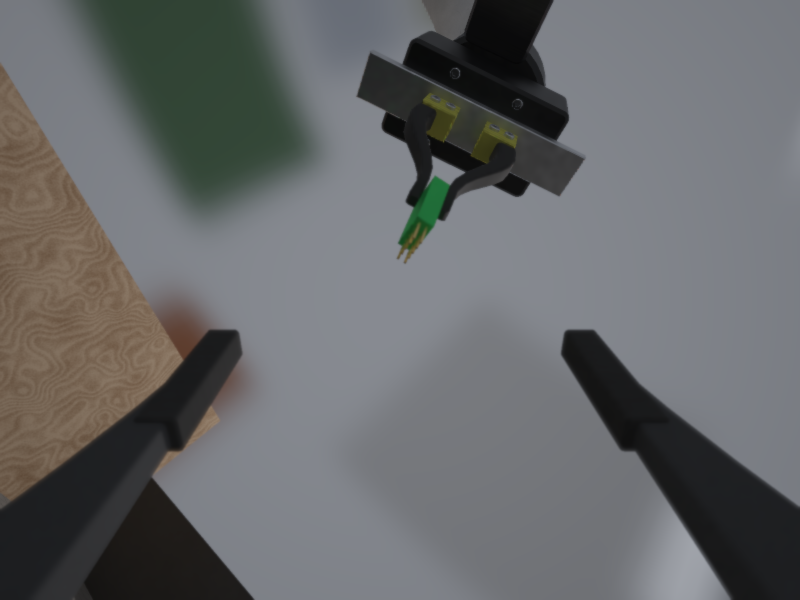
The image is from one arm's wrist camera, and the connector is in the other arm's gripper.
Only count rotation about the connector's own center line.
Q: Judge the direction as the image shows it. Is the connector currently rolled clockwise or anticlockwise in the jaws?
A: Clockwise
